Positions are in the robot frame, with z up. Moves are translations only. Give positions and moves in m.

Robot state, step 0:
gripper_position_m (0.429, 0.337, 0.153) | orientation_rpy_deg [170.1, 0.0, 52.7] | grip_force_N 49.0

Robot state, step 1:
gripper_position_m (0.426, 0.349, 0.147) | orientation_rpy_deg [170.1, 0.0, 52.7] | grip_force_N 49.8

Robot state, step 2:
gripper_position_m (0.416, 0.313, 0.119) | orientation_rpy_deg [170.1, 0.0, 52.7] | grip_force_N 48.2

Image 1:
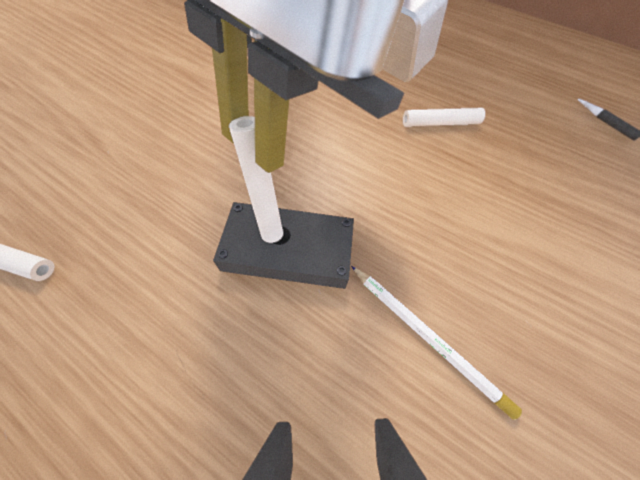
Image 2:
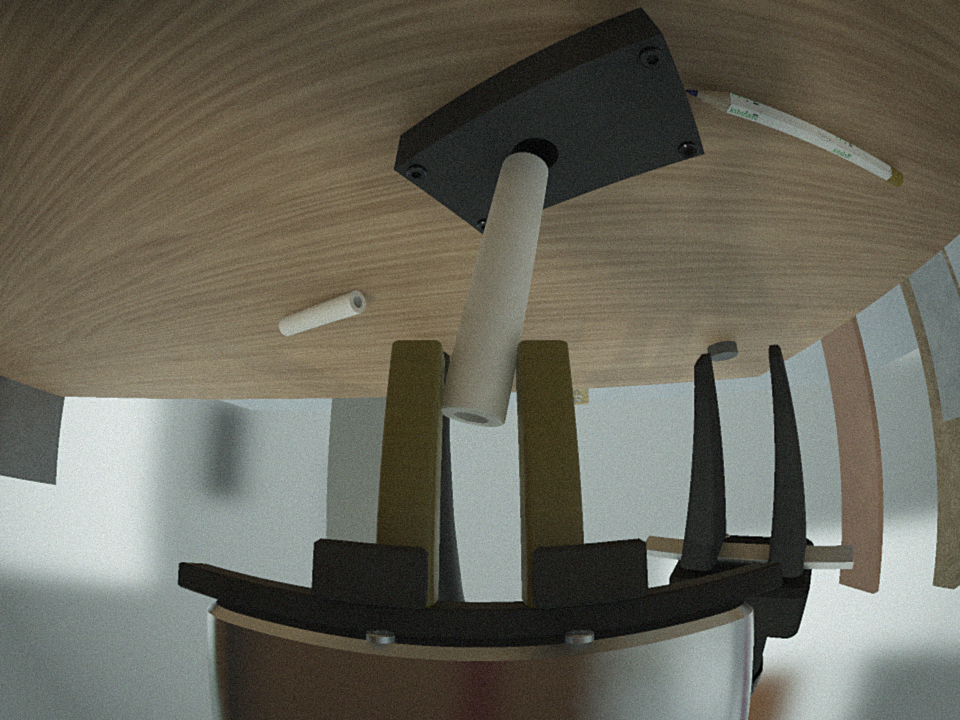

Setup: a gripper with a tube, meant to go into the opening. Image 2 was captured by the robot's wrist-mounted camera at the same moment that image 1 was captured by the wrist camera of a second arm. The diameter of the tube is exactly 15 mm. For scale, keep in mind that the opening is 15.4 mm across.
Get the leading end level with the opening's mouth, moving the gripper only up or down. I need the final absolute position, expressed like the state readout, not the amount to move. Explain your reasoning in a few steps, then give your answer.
Now at (0.416, 0.313, 0.119)
Move by (0.000, 0.000, -0.003)
x: 0.416 + 0.000 = 0.416
y: 0.313 + 0.000 = 0.313
z: 0.119 - 0.003 = 0.116
Final answer: (0.416, 0.313, 0.116)
